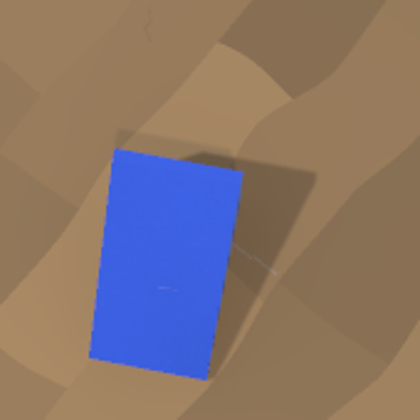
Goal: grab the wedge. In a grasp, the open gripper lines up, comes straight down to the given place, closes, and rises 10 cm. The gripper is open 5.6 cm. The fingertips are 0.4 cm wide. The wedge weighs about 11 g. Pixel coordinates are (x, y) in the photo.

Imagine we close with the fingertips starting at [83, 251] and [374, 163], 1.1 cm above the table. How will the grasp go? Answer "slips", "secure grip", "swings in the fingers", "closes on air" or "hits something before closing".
secure grip
